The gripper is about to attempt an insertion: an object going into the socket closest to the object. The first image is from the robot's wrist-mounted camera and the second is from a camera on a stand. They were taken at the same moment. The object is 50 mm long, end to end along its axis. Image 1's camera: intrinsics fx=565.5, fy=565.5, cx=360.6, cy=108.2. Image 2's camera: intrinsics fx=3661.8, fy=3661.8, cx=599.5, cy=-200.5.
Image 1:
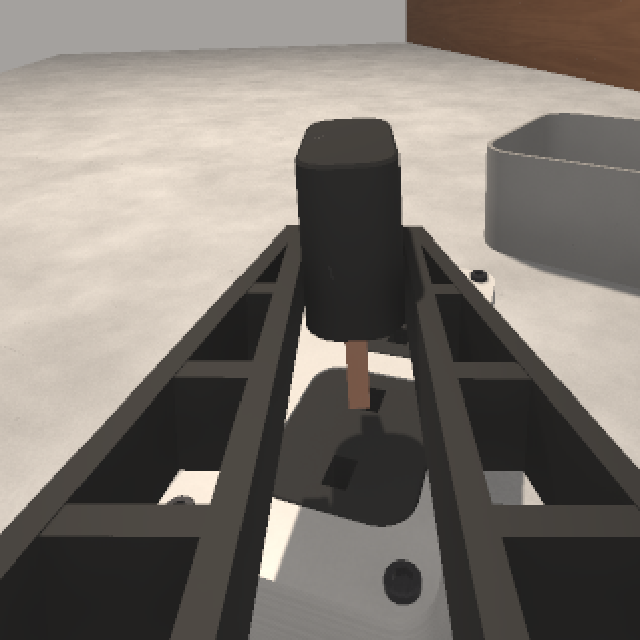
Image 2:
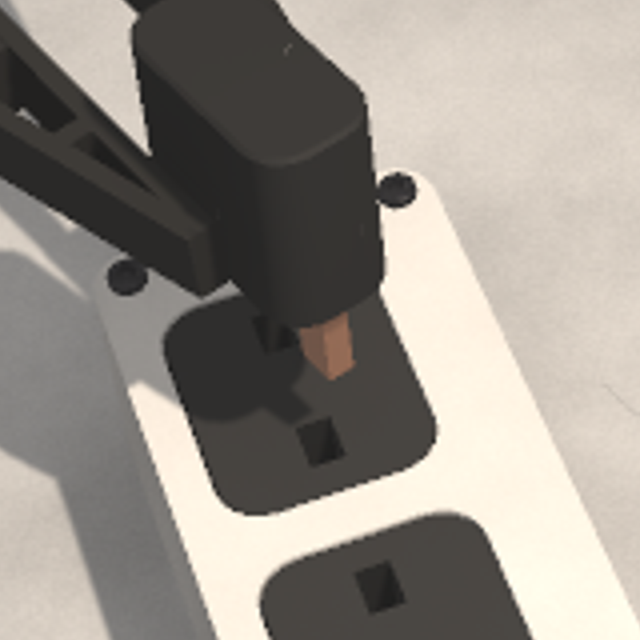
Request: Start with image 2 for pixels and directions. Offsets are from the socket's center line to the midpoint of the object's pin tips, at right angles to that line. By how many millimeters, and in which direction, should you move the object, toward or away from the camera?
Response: 1.0 mm away from the camera

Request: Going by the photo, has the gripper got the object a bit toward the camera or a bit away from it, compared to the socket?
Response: A bit toward the camera, 1.0 mm.

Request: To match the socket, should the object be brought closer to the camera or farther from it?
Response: Farther

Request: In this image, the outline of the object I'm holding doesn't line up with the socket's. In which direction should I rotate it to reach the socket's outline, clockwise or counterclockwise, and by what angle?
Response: Clockwise, 18°.

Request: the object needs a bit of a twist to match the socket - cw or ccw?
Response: cw

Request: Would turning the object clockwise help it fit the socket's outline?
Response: Yes.
